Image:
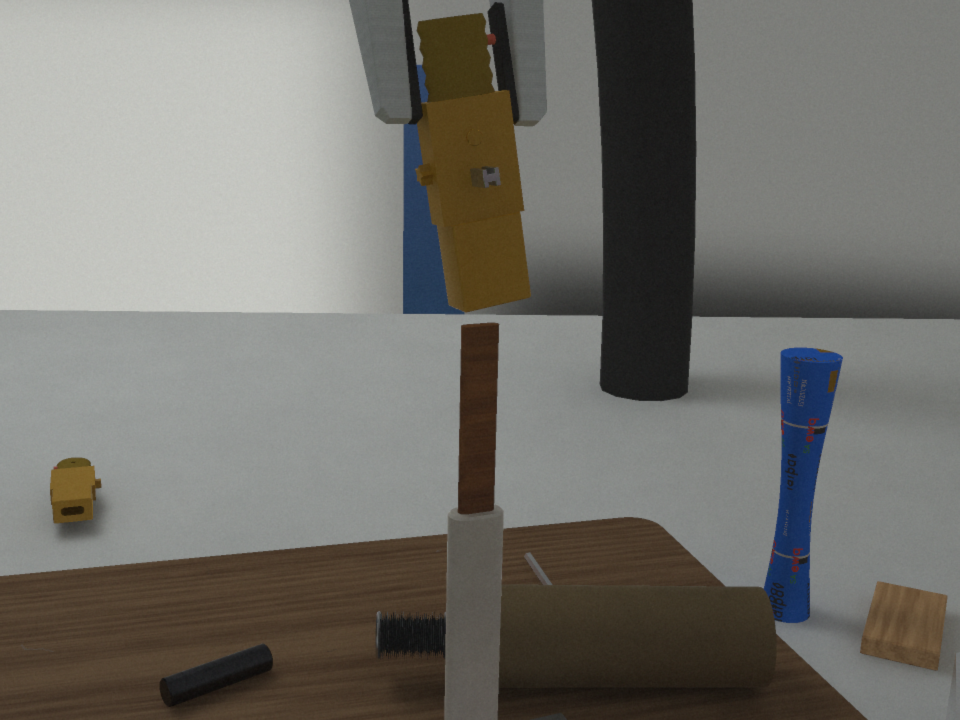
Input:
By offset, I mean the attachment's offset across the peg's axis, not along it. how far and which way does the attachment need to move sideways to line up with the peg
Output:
2.0 mm left
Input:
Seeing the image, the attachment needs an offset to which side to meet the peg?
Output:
The left
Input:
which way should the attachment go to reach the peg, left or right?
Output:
left
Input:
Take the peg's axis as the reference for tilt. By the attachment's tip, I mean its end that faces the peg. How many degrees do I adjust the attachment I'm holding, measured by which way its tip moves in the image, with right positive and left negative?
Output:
-9°
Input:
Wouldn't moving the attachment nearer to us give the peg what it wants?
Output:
No
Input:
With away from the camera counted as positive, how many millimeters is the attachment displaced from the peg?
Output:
-2.4 mm
